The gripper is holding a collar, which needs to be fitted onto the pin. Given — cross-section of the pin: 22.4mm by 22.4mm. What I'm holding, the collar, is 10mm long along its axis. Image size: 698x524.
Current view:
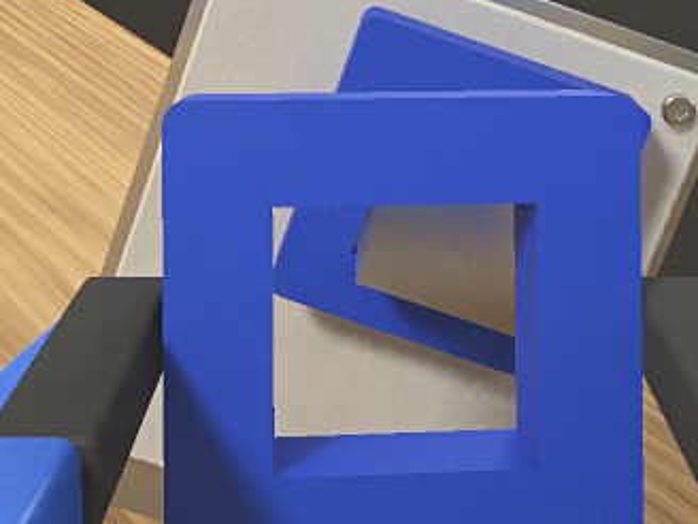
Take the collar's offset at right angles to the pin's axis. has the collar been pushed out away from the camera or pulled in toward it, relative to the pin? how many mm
pulled in toward the camera, 6.6 mm

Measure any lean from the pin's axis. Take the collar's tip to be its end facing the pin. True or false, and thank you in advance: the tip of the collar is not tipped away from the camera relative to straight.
False

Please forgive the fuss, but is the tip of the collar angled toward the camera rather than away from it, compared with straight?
No

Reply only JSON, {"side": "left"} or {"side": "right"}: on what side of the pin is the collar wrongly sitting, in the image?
{"side": "left"}

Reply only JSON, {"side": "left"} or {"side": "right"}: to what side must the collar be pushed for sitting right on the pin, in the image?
{"side": "right"}

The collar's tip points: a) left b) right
a

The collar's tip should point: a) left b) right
b

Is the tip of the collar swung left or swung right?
It's swung left.

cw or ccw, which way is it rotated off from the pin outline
ccw

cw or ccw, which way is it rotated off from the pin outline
ccw
